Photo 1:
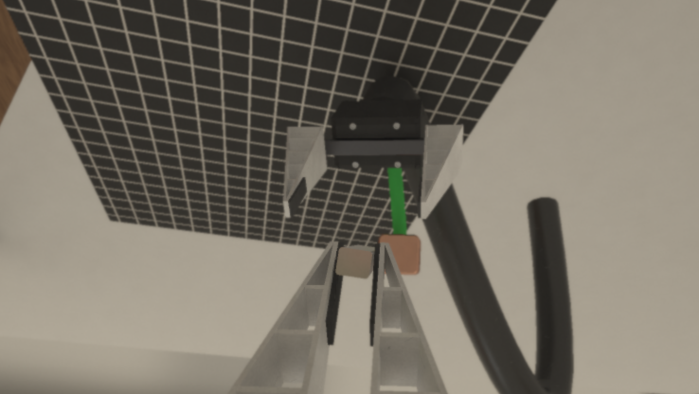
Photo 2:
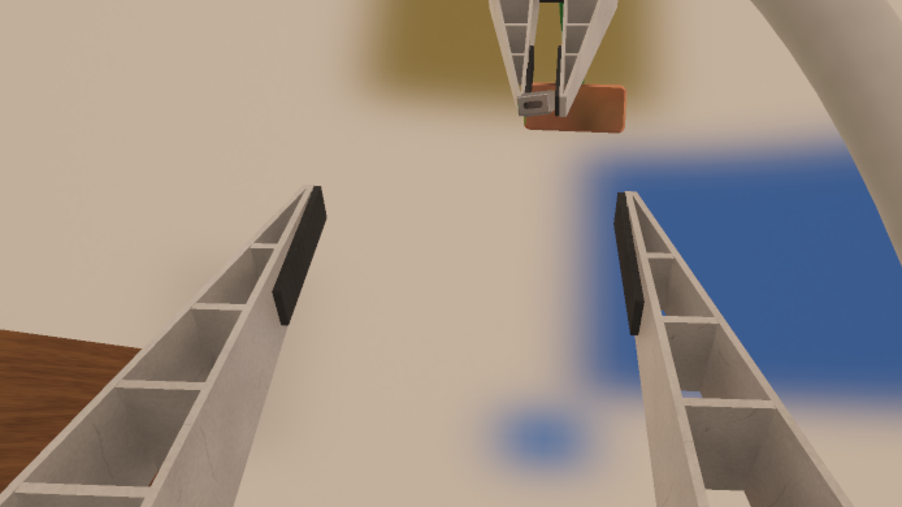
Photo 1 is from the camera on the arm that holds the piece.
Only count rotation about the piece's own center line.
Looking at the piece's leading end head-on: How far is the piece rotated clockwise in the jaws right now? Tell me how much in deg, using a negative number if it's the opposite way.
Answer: -7

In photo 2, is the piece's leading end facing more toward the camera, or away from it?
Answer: toward
